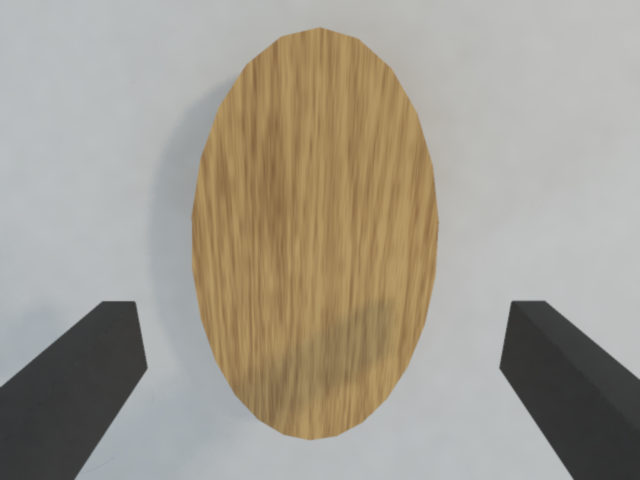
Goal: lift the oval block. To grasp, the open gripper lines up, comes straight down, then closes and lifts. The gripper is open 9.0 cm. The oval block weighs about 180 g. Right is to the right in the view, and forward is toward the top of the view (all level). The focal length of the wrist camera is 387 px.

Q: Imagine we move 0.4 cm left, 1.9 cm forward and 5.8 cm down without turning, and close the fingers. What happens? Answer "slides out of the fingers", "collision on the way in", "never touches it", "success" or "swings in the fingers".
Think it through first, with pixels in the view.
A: Open fingertips: (191, 206) and (433, 205)
Their height above the table: 1.1 cm
Way in: clear.
The fingers overlap it by 2.1 cm from their tips.
Width at the pads: 7.9 cm
Once gripped, the pads press on it about 5° from head-on.
Weight: about 180 g
Center of mass: (314, 254), 1.7 cm horizontally from the middle of where it's gripped
The pads can hold that.
Answer: success
